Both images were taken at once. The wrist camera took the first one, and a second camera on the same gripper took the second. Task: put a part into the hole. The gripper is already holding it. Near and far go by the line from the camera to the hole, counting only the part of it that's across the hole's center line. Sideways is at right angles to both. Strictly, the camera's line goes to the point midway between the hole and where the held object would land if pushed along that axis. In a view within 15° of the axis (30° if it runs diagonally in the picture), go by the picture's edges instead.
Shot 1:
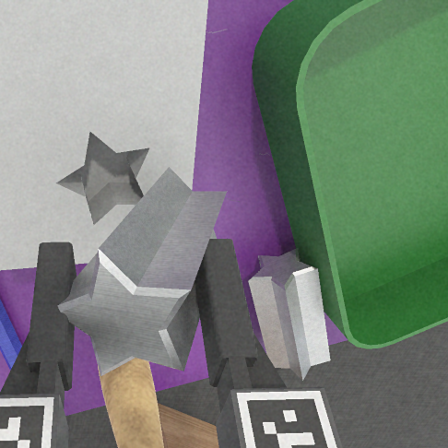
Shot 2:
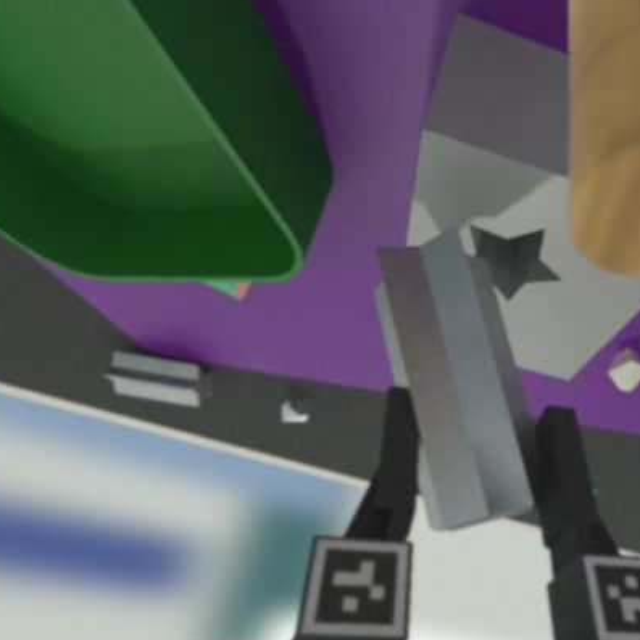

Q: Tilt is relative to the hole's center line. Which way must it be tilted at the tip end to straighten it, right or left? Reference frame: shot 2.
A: right

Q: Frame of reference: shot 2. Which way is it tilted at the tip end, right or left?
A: left

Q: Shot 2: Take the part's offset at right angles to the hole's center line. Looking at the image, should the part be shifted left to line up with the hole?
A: No

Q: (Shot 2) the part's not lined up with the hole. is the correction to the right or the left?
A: to the right

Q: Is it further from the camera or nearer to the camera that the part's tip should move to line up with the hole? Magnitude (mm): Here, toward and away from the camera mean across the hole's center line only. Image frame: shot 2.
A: 9.4 mm further

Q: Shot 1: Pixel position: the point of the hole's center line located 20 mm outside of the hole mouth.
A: (116, 205)

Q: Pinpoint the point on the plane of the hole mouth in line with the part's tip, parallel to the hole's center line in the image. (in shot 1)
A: (172, 197)

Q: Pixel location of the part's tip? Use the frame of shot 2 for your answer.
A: (425, 262)

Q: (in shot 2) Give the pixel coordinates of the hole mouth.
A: (507, 263)

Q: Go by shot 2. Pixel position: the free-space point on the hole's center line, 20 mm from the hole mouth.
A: (496, 322)

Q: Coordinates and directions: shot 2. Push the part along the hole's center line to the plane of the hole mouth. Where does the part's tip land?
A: (436, 220)

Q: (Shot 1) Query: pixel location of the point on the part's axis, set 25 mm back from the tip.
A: (165, 245)

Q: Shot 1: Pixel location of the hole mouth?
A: (107, 180)

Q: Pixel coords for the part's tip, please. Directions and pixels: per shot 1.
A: (182, 214)

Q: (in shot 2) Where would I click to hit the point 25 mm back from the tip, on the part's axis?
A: (449, 353)

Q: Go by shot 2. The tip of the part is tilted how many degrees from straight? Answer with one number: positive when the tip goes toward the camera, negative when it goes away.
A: +8°

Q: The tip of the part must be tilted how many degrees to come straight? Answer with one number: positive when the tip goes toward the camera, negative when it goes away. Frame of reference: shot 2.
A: -8°

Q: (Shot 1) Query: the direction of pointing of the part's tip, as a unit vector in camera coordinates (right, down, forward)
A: [0.29, -0.44, 0.85]

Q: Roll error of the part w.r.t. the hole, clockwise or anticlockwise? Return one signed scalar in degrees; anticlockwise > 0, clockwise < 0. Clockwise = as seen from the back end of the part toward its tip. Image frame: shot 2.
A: 0
